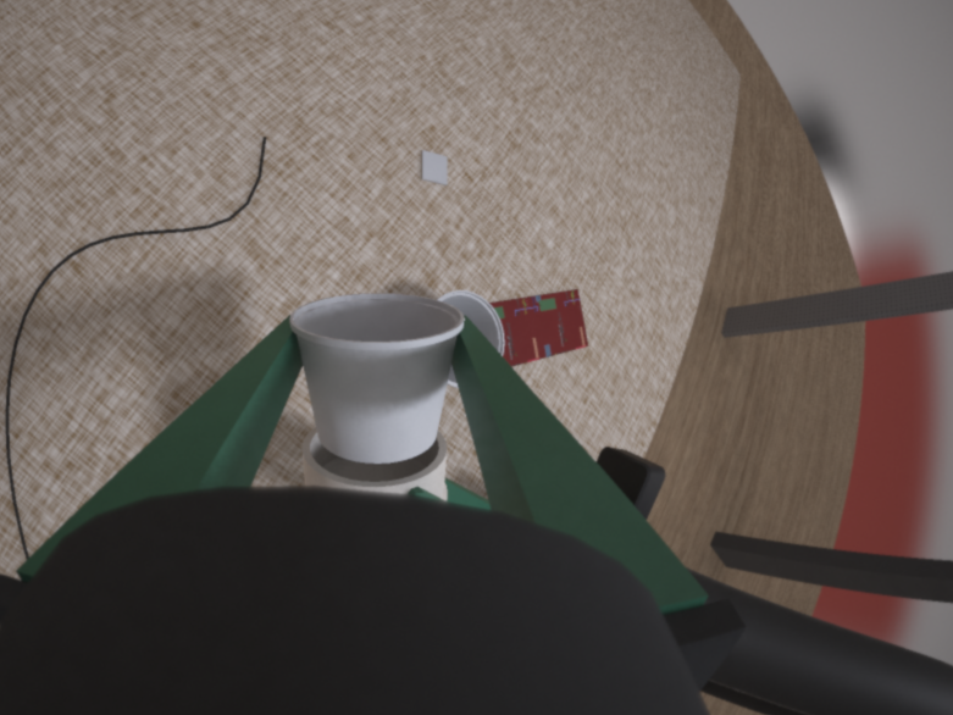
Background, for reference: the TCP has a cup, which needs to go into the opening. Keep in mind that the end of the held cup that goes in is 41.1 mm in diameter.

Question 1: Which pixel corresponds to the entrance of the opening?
[374, 444]
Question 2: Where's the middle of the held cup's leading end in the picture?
[377, 430]
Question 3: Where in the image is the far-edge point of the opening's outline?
[374, 414]
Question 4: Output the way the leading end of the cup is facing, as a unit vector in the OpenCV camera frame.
[0.00, 0.94, 0.33]
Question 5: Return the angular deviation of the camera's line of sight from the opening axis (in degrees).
59 degrees
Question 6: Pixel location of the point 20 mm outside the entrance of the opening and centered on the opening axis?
[374, 392]
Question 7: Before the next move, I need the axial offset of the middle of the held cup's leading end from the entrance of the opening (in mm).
4.6 mm
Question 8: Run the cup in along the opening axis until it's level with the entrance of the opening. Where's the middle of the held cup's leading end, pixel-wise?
[377, 441]
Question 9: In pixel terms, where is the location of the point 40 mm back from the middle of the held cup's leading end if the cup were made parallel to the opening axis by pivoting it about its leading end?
[377, 319]
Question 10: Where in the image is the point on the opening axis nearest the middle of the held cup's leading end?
[374, 432]
